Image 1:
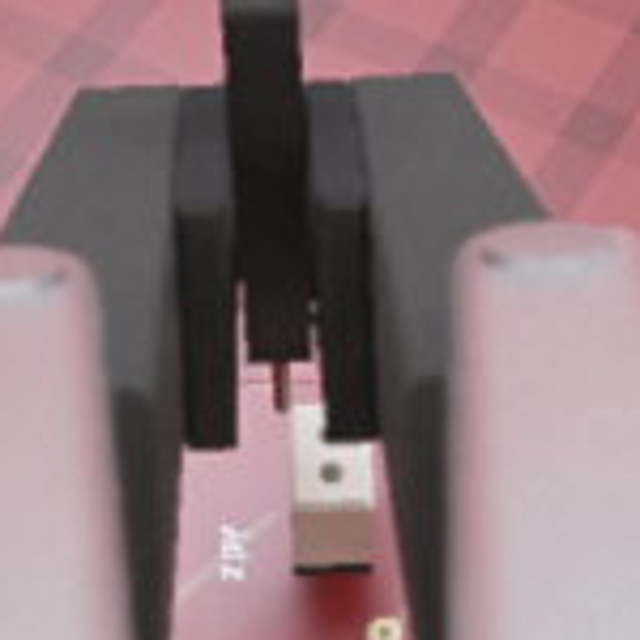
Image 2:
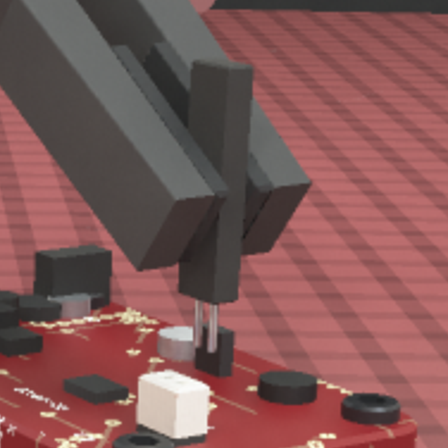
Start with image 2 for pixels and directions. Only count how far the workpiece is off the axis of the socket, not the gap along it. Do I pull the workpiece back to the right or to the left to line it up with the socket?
left
